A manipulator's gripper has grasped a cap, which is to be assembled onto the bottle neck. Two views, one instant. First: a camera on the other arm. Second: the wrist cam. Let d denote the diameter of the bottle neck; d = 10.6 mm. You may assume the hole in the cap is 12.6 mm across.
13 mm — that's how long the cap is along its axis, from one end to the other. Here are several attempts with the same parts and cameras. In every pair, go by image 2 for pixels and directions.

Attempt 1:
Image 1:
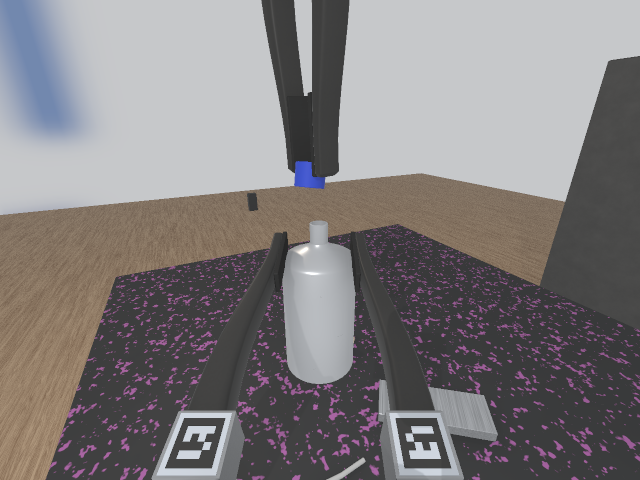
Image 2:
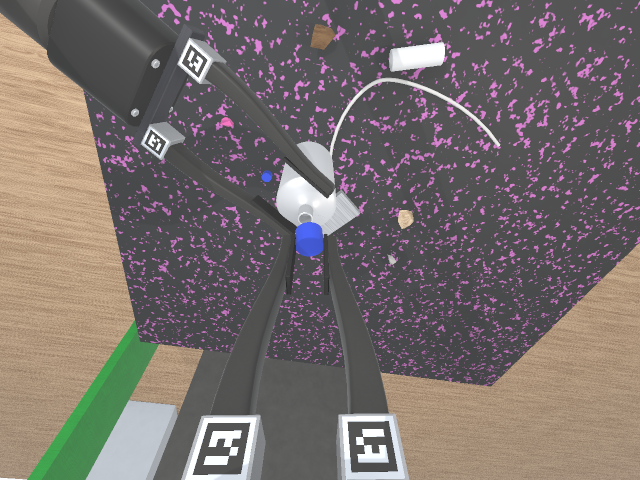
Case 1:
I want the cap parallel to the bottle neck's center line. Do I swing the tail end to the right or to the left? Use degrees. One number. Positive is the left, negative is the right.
5
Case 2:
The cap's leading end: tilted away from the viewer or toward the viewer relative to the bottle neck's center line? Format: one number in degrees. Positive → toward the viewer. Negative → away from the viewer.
10
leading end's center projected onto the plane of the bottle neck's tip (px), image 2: (309, 214)
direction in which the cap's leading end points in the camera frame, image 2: [-0.09, -0.72, 0.69]
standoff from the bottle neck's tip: 20.6 mm

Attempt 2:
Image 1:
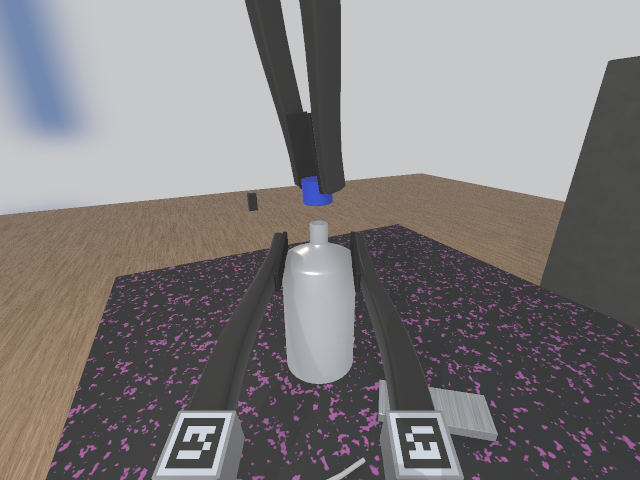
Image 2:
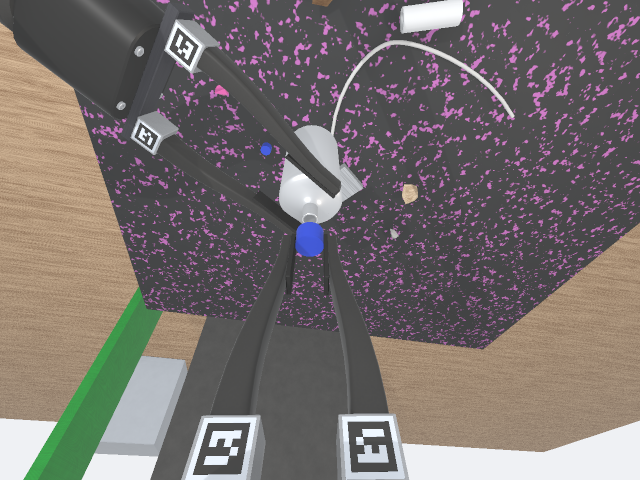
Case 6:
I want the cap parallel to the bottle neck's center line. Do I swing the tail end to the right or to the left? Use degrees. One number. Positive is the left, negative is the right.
0
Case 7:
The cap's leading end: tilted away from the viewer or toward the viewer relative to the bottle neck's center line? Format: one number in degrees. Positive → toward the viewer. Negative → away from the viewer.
-3
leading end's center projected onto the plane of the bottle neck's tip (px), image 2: (310, 219)
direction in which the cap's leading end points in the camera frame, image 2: [-0.02, -0.65, 0.76]
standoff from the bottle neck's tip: 12.3 mm

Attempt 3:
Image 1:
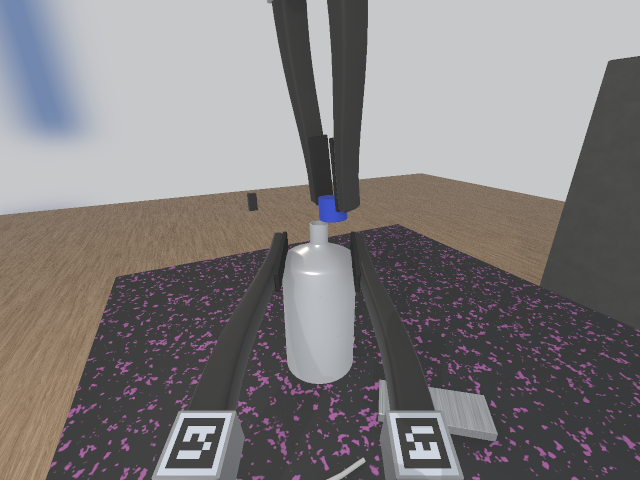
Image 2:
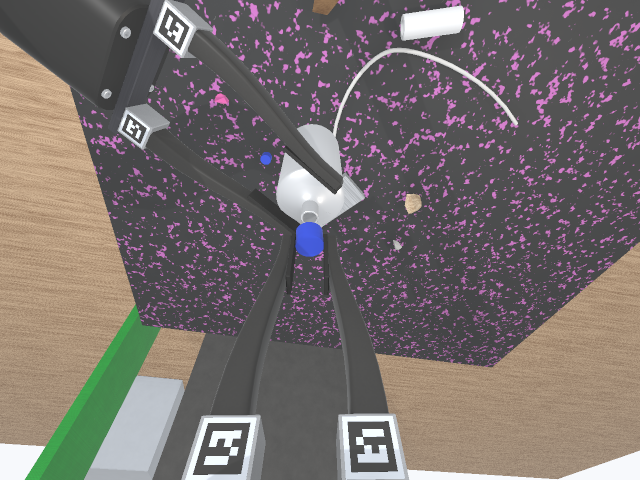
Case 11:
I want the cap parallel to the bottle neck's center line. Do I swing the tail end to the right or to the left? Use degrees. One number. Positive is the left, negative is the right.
3
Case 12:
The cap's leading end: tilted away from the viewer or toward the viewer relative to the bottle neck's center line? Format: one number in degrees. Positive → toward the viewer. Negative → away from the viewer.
0
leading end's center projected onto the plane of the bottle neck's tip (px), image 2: (309, 231)
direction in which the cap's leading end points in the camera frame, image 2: [-0.08, -0.64, 0.76]
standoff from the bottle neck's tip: 0.6 mm
